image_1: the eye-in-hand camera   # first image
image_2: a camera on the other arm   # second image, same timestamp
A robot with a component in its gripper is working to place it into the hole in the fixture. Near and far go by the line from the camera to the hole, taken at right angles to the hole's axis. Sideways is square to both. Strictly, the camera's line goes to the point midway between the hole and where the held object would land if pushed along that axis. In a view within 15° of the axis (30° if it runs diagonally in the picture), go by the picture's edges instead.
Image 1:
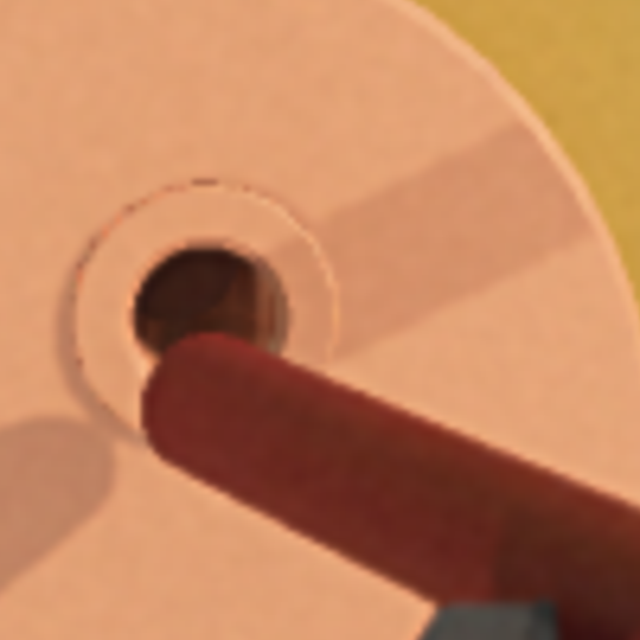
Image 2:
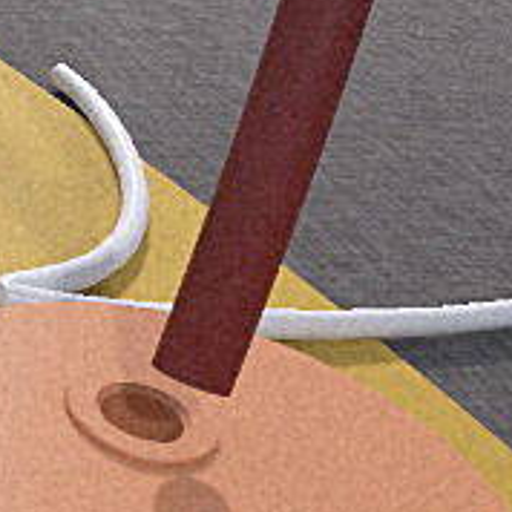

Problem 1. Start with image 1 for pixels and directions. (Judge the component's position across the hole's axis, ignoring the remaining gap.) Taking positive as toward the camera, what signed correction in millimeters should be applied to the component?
+4.2 mm

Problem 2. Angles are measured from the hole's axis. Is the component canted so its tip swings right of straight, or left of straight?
Left

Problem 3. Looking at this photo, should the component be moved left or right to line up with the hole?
It should be moved right.

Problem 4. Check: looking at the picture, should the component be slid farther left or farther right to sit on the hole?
Farther right

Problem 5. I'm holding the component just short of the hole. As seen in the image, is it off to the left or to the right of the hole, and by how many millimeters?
To the left, 3.2 mm
